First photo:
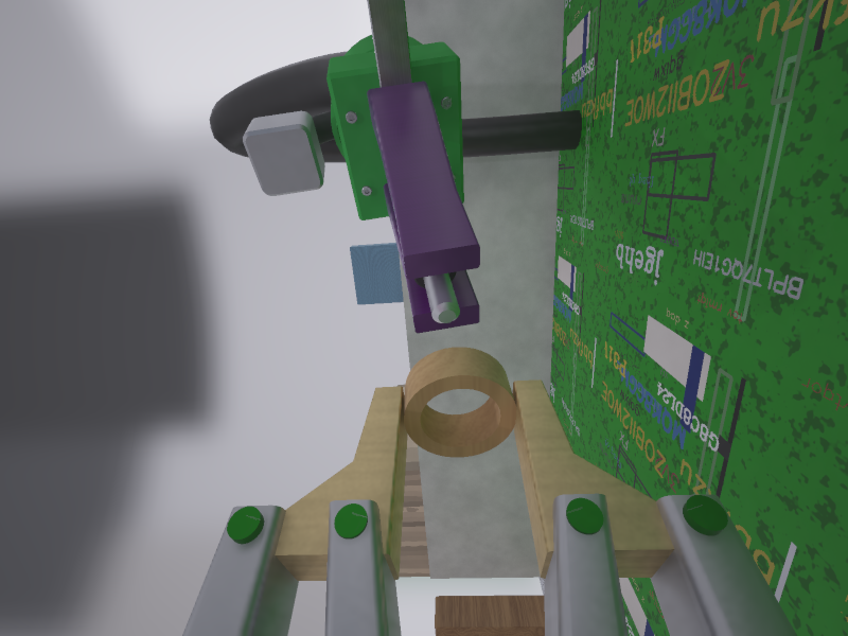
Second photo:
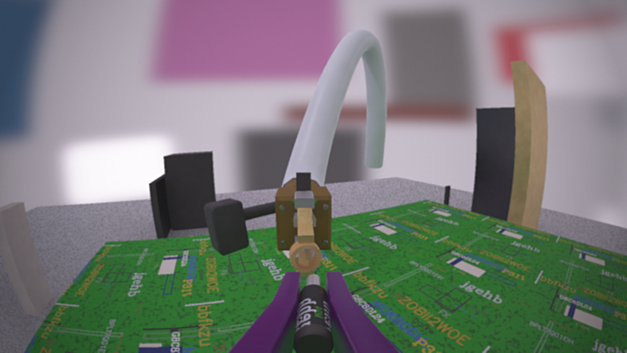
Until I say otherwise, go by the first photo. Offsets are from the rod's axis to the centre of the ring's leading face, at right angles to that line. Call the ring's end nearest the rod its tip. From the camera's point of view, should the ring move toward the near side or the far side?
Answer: Toward the far side.
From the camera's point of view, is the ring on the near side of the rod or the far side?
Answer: The near side.
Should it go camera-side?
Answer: No.
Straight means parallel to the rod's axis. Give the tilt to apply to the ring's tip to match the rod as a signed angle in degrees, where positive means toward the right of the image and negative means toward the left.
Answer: -4°
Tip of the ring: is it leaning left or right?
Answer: Right.
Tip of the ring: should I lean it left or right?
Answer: Left.
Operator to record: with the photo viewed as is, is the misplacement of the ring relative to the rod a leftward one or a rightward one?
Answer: Leftward
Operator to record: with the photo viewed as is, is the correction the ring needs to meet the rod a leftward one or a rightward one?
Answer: Rightward
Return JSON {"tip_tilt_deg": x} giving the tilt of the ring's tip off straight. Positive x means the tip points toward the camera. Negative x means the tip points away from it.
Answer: {"tip_tilt_deg": -13}
